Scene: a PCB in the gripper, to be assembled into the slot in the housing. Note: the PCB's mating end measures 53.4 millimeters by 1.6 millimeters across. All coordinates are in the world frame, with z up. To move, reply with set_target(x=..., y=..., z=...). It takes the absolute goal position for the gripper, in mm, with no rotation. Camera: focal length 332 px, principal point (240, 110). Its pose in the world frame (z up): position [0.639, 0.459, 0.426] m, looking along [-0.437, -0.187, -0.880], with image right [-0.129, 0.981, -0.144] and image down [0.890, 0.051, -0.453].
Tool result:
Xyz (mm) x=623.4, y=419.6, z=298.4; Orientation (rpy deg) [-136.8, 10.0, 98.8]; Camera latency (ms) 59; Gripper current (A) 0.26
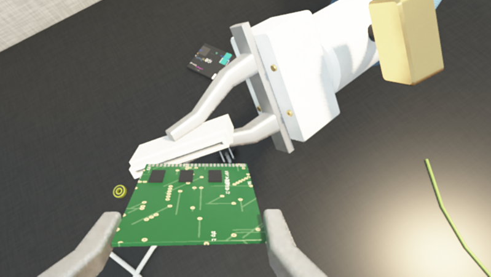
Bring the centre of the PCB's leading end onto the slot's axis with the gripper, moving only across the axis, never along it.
set_target(x=625.5, y=408.1, z=299.4)

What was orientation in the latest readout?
[-136.8, 10.0, 98.8]

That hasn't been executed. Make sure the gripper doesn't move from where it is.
set_target(x=623.4, y=419.6, z=298.4)
